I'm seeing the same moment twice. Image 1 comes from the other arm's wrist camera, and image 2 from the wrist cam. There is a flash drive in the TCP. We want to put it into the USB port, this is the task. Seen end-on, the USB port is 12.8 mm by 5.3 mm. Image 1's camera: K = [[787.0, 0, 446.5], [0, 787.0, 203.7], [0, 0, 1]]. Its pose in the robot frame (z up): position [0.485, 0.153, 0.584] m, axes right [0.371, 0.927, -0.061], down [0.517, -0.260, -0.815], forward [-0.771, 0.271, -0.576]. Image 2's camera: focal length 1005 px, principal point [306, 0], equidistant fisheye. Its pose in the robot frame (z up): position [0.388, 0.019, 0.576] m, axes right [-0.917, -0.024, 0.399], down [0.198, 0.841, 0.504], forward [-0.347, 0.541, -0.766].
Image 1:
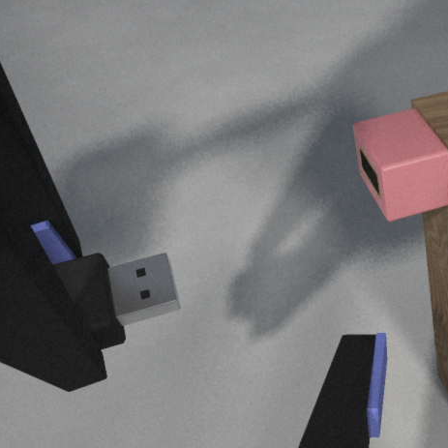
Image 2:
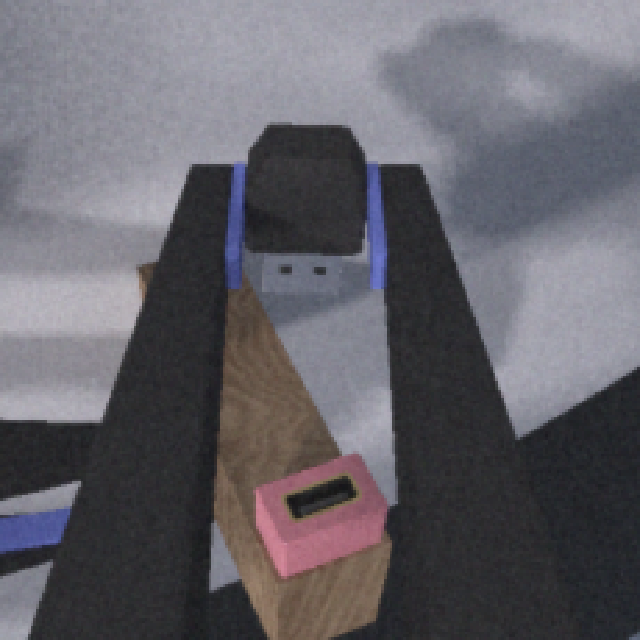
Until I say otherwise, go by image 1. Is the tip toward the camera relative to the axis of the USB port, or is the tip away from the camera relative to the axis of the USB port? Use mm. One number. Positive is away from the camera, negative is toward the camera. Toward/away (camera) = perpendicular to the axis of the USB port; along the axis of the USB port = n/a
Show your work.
Image 1: tip at [173, 280], USB port at [369, 171]
Image 2: tip at [301, 284], USB port at [321, 497]
Let g be the gap along the axis, d the offset away from image 1's camera, and s the offset downward in image 1
s ≈ 11.4 mm
In image 1 it looks 45.5 mm out along the axis: 0.98 g + 0.19 d - 0.01 s = 45.5
In image 2 it looks 33.7 mm out along the axis: 0.48 g + 0.78 d + 0.4 s = 33.7
Solving: g = 44.6 mm, d = 9.9 mm
Answer: 9.9
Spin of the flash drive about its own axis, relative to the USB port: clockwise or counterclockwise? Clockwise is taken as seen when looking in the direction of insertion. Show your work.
Across its tip, its midline runs from [168, 256] to [179, 305]
Matched to the USB port, that would run from [171, 264] to [176, 298]
So it's rolled about 24° clockwise
Answer: Clockwise
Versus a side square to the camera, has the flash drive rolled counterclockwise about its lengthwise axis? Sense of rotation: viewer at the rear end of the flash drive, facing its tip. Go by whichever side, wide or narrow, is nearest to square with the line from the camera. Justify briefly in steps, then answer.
Across its tip, its midline runs from [168, 256] to [179, 305]
Square to the camera, that would run from [166, 253] to [181, 308]
So it's rolled about 30° counterclockwise
Answer: Yes
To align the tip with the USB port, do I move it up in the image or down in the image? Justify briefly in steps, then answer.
Tip at [173, 280], USB port at [369, 171]
Gap along the axis ≈ 44.5 mm
Pushed straight in, it lands at [375, 224]
Its miss has a component of 52.1 px down in the image
Scale that way ≈ 4.57 px/mm
Offset = 52.1 / 4.57 = 11.4 mm
Answer: Up
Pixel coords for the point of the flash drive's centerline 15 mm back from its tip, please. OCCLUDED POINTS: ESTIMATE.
[99, 301]
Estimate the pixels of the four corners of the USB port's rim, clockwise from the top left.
[359, 147], [377, 175], [380, 197], [362, 167]
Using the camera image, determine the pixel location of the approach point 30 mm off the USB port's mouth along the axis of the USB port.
[228, 208]
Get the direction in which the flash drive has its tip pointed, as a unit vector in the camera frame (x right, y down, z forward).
[0.93, -0.26, 0.26]
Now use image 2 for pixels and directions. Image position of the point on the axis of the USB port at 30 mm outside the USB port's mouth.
[328, 408]
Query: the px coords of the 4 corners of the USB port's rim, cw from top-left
[283, 497], [347, 474], [359, 496], [295, 520]
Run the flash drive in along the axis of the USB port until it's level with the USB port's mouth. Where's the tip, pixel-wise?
[296, 433]
